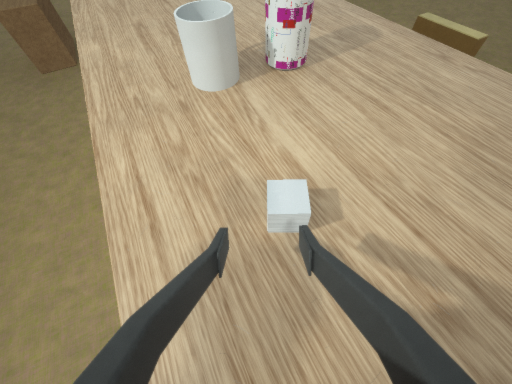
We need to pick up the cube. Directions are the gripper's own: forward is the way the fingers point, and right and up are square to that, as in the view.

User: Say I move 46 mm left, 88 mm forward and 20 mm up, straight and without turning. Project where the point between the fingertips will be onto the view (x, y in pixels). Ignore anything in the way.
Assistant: [215, 179]

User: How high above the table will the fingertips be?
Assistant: 15 mm

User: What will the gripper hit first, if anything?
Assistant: The cube
